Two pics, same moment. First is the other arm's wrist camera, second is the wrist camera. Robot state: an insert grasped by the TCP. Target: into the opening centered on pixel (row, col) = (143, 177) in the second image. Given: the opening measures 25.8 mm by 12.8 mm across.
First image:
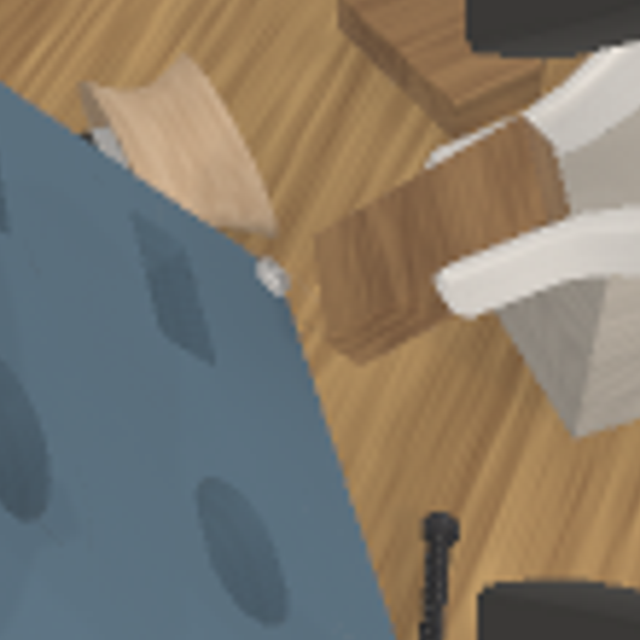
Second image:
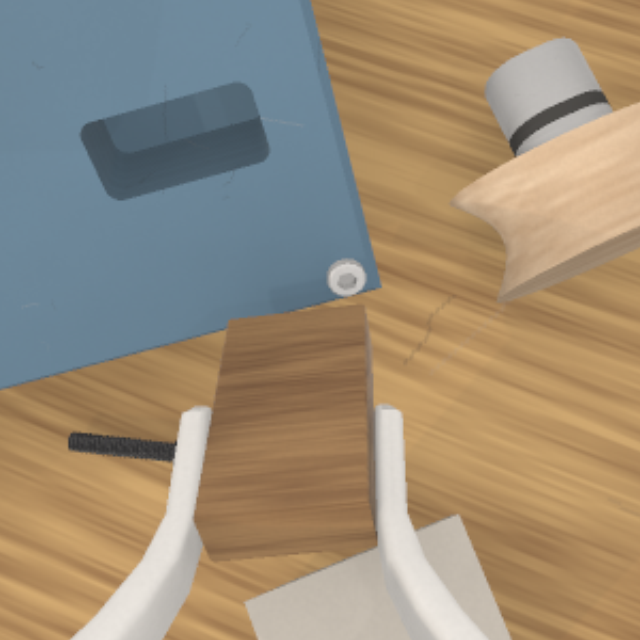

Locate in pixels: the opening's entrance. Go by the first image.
(173, 287)
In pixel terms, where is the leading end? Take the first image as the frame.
(336, 300)
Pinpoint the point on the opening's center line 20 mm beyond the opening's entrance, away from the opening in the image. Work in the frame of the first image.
(276, 210)
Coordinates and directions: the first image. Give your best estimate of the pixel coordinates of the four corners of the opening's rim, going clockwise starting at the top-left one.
(128, 206), (184, 243), (218, 369), (161, 335)
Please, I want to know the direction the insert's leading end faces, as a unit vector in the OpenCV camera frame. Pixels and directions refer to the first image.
[-0.79, 0.45, 0.43]
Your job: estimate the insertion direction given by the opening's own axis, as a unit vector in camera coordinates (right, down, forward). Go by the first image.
[-0.76, 0.55, 0.34]
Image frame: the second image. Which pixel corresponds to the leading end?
(300, 334)
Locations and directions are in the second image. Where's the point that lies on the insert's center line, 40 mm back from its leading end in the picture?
(287, 527)
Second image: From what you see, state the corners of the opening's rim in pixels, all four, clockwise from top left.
(74, 126), (248, 78), (273, 159), (111, 203)
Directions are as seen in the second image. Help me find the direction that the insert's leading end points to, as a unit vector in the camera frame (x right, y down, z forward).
[-0.01, -0.67, 0.74]
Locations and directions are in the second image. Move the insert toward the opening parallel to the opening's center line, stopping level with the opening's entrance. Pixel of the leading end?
(296, 304)
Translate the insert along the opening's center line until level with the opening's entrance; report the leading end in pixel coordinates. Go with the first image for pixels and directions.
(294, 330)
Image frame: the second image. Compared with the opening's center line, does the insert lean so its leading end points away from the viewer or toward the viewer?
toward
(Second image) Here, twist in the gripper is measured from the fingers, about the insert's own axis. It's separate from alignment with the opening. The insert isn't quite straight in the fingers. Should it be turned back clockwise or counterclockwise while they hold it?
It should be turned back clockwise, 8 degrees.
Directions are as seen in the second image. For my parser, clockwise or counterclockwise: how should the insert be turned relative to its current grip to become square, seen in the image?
clockwise
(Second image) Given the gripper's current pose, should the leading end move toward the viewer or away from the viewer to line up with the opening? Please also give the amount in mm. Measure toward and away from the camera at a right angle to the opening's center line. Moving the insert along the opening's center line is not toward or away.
toward, 29.9 mm
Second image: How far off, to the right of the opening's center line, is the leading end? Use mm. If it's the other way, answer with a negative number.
17.0
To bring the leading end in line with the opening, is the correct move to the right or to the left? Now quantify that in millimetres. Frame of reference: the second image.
left, 17.0 mm
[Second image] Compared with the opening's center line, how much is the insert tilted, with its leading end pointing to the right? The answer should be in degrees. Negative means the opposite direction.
8
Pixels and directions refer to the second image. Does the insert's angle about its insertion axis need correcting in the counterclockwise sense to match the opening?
Yes.
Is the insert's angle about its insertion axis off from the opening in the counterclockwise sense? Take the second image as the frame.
No.
